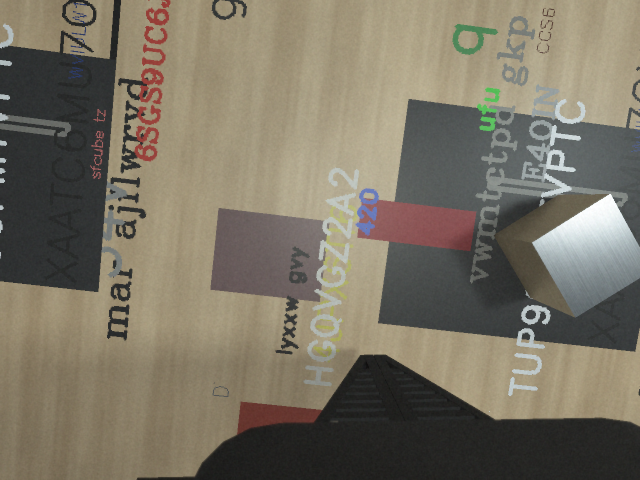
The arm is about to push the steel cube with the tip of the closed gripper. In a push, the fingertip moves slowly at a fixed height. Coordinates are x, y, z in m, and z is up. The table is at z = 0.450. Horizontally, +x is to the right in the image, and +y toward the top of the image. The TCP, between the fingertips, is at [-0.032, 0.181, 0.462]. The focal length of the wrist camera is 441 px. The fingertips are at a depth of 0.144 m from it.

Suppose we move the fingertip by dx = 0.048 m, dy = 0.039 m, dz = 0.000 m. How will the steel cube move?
It slides, and turns clockwise by about 25° (seen from above).
